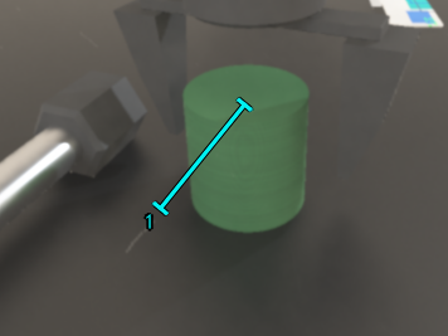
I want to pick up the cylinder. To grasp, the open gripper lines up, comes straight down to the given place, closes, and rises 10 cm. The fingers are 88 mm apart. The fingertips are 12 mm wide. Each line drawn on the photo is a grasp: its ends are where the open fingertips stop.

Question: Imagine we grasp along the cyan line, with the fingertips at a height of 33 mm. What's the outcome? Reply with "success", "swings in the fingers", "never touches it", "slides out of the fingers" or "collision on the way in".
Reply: success
